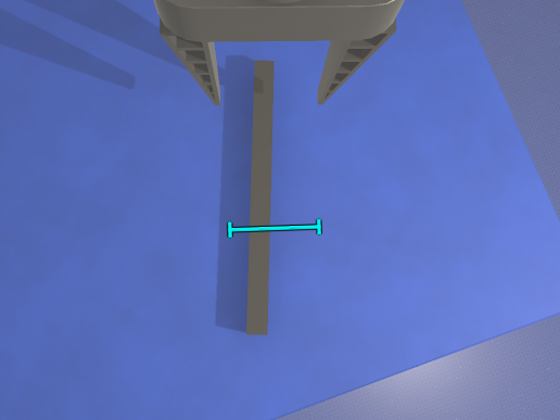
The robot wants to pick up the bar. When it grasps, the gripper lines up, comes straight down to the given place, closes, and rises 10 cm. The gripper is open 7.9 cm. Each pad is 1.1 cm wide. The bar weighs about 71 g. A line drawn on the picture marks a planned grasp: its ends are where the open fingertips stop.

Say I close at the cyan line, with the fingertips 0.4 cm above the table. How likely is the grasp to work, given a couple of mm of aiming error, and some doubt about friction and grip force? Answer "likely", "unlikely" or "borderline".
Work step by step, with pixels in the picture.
Open fingertips: (229, 229) and (319, 226)
Way in: clear.
The fingers overlap it by 1.4 cm from their tips.
Width at the pads: 1.7 cm
Once gripped, the pads press on it head-on.
Weight: about 71 g
Center of mass: (260, 194), 3.0 cm horizontally from the middle of where it's gripped
The pads can hold that.
Answer: likely
